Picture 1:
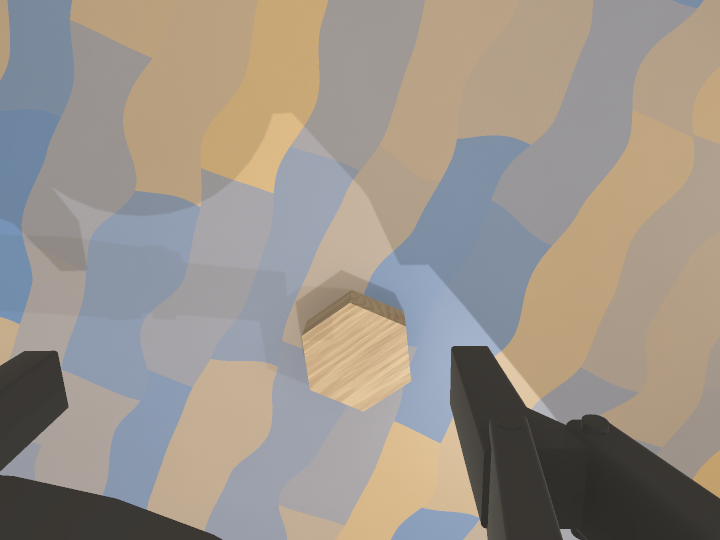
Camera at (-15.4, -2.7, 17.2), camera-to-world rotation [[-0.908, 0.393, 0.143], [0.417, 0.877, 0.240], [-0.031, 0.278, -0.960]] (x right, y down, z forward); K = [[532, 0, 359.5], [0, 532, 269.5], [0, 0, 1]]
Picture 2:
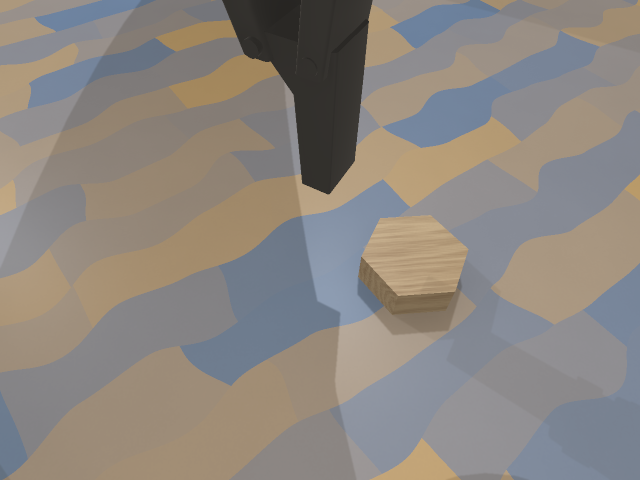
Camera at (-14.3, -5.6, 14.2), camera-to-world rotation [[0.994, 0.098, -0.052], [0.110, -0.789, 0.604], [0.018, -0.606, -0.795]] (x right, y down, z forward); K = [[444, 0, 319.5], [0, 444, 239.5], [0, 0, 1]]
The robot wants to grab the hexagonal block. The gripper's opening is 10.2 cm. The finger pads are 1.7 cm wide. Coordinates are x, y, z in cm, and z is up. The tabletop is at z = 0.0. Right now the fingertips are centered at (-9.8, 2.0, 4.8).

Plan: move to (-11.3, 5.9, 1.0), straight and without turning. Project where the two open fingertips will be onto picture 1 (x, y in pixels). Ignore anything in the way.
(222, 407) and (519, 404)

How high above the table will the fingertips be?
1.0 cm

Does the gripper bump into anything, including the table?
No.
